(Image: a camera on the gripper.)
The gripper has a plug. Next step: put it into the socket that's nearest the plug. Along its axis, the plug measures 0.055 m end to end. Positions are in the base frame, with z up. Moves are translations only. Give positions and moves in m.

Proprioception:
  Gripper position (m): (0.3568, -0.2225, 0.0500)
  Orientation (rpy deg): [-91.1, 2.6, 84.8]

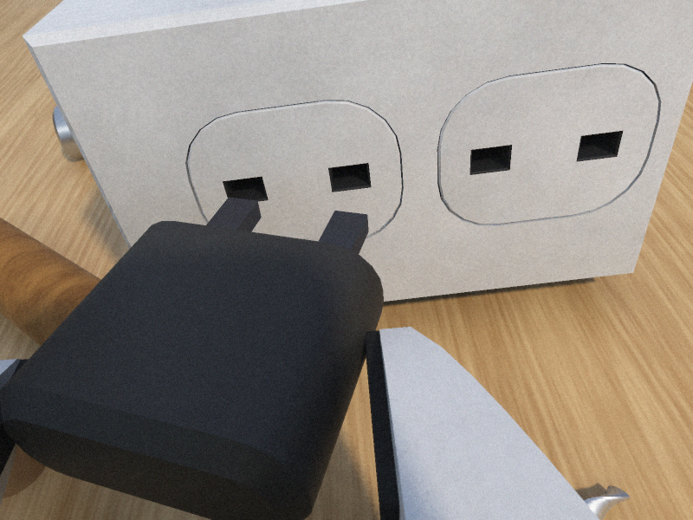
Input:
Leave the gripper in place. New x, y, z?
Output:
(0.3568, -0.2225, 0.0500)
